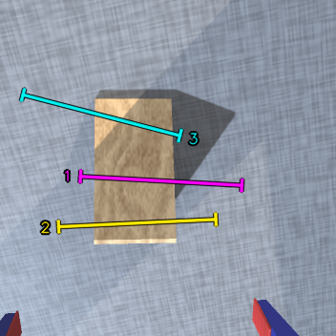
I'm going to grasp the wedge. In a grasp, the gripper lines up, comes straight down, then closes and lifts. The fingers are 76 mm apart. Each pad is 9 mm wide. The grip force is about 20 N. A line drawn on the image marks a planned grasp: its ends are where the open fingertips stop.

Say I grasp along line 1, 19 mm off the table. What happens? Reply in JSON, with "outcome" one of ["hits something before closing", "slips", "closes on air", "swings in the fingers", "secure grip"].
{"outcome": "secure grip"}
